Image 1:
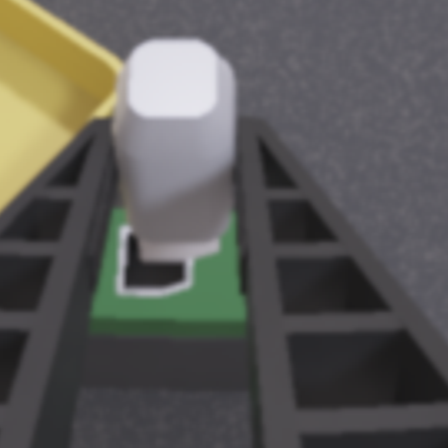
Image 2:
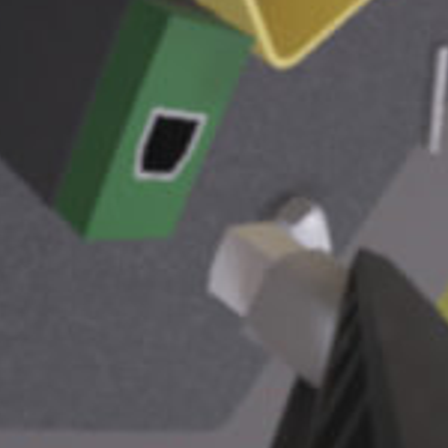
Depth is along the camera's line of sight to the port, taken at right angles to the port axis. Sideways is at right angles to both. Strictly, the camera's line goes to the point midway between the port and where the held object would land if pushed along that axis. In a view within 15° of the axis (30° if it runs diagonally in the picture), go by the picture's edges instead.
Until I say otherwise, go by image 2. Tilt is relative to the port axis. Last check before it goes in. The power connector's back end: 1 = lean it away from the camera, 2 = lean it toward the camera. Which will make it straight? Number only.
2

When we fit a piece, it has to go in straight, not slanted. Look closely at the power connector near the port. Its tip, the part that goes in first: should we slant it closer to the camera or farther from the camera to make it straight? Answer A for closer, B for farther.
B

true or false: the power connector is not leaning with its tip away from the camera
true

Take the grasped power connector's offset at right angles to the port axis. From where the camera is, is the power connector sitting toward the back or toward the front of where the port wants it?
front

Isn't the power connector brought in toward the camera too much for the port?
Yes

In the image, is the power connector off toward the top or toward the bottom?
Bottom

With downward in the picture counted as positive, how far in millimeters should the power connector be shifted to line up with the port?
-8.5 mm
